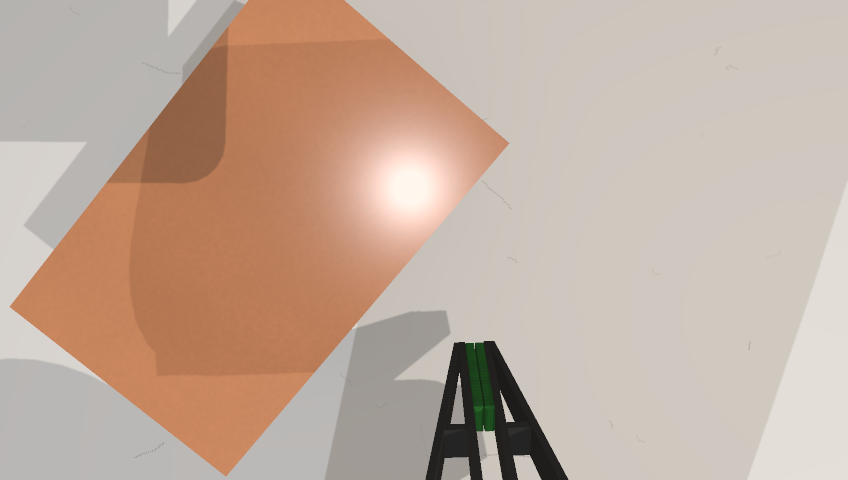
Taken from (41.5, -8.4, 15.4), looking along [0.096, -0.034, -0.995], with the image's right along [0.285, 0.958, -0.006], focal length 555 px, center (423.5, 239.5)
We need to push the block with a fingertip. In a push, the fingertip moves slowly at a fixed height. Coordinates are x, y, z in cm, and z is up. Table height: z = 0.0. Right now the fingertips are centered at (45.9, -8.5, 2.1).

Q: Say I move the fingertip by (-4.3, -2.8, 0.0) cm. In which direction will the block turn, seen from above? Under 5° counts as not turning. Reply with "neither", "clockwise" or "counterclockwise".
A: neither

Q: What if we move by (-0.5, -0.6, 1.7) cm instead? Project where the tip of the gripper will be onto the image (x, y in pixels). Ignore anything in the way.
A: (447, 365)
